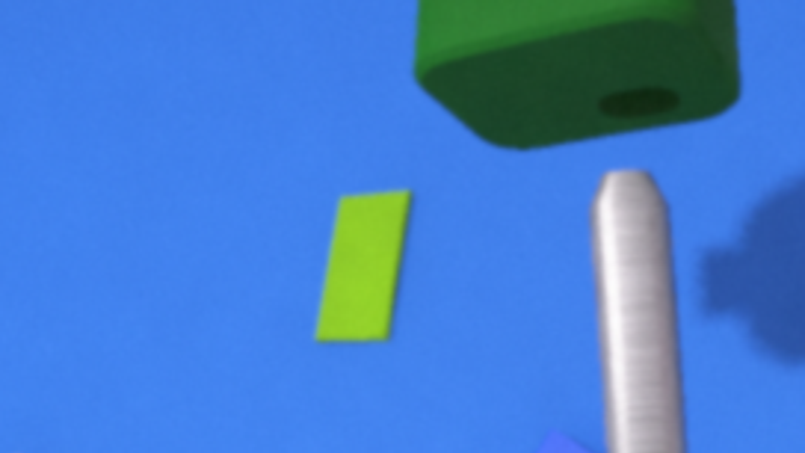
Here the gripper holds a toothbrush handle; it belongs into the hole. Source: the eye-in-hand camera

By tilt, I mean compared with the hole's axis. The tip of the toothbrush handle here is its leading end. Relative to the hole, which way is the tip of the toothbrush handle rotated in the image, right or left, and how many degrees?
Left, 4 degrees
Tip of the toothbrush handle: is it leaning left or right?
Left.
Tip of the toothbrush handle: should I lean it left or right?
Right.
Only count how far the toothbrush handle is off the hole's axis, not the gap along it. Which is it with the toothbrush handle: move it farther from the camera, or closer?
Move it farther from the camera, 4.3 mm.
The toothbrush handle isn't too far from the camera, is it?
No, it isn't.
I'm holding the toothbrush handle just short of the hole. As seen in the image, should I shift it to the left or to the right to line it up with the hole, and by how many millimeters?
To the right, 1.7 mm
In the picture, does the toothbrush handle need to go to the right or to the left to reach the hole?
It needs to go to the right.
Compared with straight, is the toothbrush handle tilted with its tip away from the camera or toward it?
It's tilted with its tip toward the camera.
